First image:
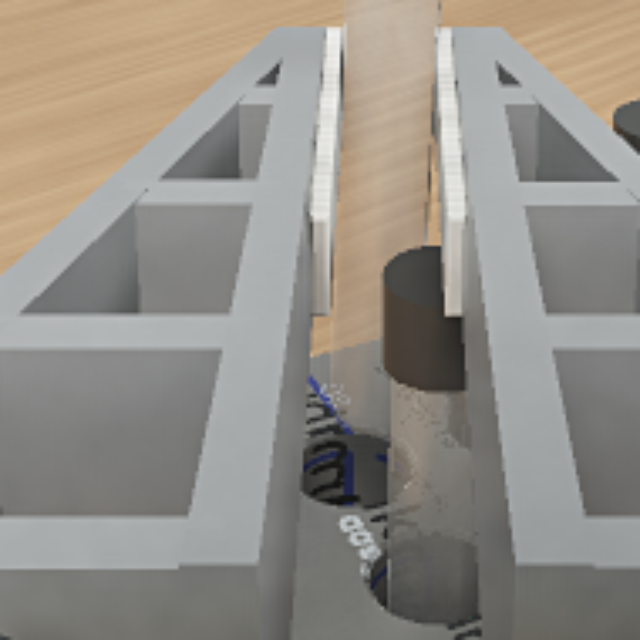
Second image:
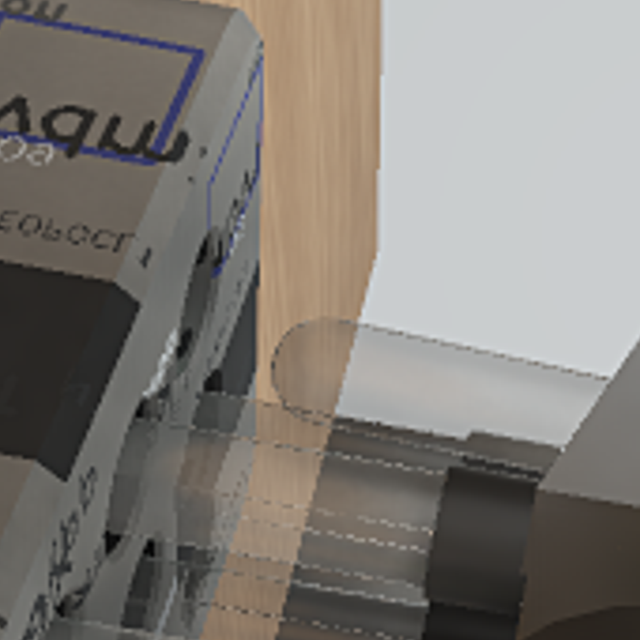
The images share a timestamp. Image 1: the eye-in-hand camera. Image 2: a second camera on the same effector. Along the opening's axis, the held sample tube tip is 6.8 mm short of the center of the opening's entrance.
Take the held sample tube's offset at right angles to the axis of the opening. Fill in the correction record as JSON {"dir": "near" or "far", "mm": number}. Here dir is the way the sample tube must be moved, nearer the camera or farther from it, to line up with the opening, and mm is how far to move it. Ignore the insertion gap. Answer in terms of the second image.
{"dir": "far", "mm": 2.3}

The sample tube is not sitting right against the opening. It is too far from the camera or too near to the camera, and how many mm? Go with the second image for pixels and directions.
Too near to the camera, by 2.3 mm.

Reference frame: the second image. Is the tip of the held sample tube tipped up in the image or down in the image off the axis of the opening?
Up

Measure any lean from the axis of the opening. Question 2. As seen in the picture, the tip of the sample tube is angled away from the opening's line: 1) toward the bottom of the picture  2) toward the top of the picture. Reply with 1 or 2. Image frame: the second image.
2

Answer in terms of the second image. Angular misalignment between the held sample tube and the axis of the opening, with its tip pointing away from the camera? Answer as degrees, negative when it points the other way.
-1
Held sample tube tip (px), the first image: [372, 426]
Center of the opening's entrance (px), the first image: [352, 464]
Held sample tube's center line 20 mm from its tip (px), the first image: [381, 238]
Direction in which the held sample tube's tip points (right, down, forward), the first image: [-0.05, 0.95, 0.32]
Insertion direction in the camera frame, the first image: [-0.02, 0.95, 0.31]
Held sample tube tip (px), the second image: [273, 358]
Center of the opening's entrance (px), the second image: [200, 304]
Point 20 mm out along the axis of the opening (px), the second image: [452, 351]
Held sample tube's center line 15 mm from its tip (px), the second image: [464, 400]
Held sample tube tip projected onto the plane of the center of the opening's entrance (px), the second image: [186, 342]
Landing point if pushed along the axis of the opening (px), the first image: [371, 487]
